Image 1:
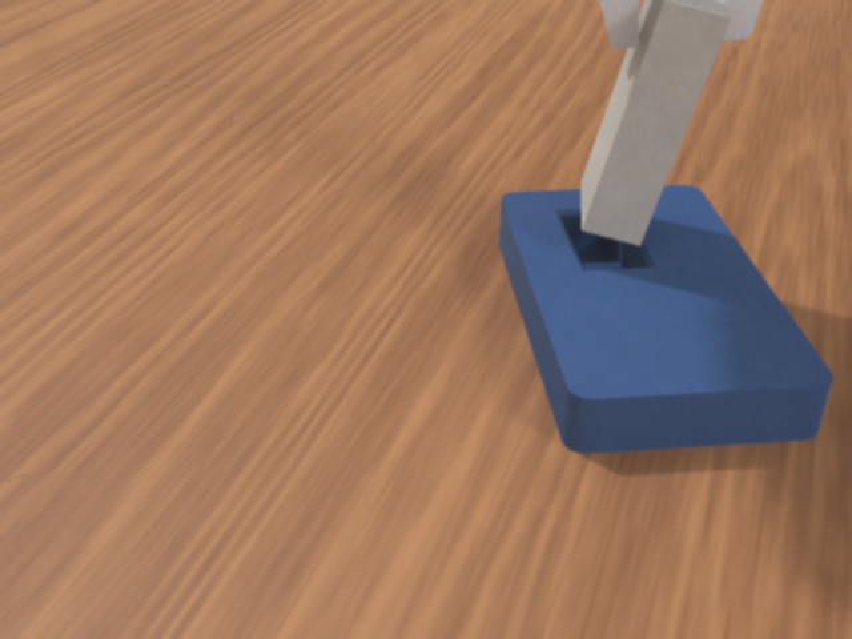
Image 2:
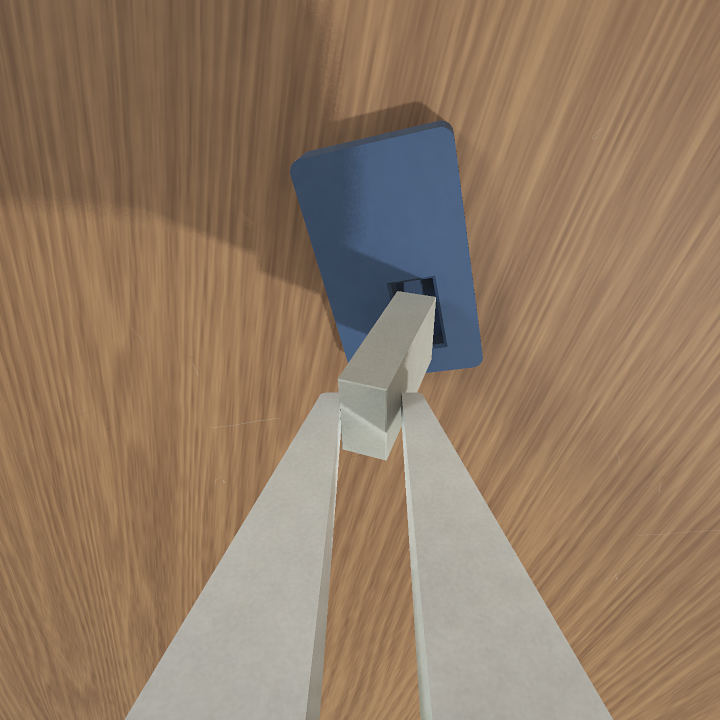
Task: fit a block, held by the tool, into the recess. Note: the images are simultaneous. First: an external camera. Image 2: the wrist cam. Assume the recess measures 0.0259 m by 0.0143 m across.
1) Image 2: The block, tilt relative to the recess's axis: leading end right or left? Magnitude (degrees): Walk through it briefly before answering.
Leading end at x=415, y=326
50 mm back along its center line: x=363, y=420
If it were straight, that would be at x=405, y=422
The difference has a component of 41.9 px left
At about 3.89 px/mm, that's 41.9 / 3.89 = 10.8 mm
Its tail end leans asin(10.8 / 50) = 12° that way, so its leading end points right
Answer: Right, 12°

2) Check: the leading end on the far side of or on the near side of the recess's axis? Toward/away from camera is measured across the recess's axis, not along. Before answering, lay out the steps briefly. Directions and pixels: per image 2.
Image 2: leading end at x=415, y=326, recess at x=418, y=316
Image 1: leading end at x=608, y=213, recess at x=603, y=237
Let g be the gap along the axis, d the offset away from image 2's camera, and s the offset to the right in image 2
s ≈ -0.6 mm
In image 2 it looks 3.4 mm out along the axis: 0.48 g + 0.88 d = 3.4
In image 1 it looks 5.4 mm out along the axis: 0.88 g + 0.48 d - 0.02 s = 5.4
Solving: g = 5.7 mm, d = 0.7 mm
Answer: Far side

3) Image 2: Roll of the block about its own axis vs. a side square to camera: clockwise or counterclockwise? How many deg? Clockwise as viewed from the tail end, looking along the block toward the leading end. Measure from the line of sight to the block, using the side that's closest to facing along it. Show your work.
Across its leading end, its midline runs from x=397, y=322 to x=433, y=329
Square to the camera, that would run from x=398, y=316 to x=432, y=335
So it's rolled about 22° counterclockwise
Answer: Counterclockwise, 22°

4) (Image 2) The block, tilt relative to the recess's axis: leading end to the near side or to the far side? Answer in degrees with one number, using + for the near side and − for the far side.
+2

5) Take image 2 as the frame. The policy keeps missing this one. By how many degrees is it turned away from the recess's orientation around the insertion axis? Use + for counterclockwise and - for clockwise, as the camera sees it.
-13°

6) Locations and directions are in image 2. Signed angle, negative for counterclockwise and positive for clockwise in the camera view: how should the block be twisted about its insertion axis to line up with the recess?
-13°

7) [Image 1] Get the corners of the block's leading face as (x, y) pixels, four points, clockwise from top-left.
x=580, y=183, x=634, y=197, x=639, y=246, x=581, y=231

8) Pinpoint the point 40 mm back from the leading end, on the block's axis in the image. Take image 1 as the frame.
x=672, y=42

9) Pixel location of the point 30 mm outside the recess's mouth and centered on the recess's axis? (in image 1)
x=618, y=112

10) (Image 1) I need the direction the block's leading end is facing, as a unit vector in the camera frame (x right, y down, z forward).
[-0.22, 0.81, 0.55]

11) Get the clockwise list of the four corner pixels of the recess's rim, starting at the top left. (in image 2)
x=390, y=285, x=432, y=278, x=444, y=344, x=405, y=349

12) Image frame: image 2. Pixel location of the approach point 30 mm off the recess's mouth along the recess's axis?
x=413, y=364

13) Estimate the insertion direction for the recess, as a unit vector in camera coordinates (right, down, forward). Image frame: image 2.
[0.12, -0.55, 0.83]

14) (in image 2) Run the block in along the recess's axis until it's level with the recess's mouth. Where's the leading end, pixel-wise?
x=416, y=318

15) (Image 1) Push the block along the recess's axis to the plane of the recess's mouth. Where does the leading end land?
x=606, y=235

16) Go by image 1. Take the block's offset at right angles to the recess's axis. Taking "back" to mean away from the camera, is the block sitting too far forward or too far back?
too far back

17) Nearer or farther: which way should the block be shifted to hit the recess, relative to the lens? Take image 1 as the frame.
Nearer
